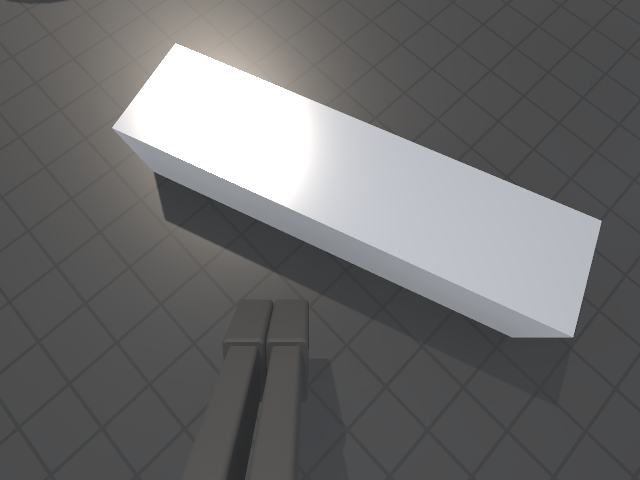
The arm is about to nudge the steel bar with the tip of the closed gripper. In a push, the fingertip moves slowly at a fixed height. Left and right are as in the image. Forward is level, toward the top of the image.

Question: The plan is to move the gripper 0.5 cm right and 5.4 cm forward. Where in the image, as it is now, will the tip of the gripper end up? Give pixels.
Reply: (296, 151)

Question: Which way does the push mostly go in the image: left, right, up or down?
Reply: up

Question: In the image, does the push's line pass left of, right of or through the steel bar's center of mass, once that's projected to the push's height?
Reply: Left of it

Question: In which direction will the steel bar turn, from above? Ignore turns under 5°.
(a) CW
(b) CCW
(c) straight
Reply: a
